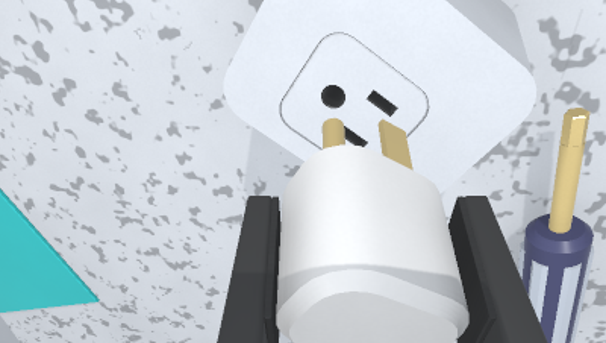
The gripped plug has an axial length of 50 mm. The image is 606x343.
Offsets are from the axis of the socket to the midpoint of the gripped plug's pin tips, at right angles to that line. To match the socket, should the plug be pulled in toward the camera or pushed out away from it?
Pushed out

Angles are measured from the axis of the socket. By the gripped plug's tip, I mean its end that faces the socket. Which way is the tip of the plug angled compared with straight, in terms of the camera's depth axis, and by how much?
Toward the camera, 5°

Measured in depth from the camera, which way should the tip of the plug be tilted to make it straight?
Away from the camera

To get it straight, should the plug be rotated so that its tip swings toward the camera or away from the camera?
Away from the camera

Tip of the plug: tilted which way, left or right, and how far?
13° to the left

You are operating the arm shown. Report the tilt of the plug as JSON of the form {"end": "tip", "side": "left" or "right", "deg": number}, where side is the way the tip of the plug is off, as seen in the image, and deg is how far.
{"end": "tip", "side": "left", "deg": 13}

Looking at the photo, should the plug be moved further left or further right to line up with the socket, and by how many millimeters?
Further left, 2.7 mm

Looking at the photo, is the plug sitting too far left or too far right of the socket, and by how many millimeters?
Too far right, 2.7 mm

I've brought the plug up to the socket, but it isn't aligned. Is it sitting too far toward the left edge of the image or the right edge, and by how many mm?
The right edge, 2.7 mm
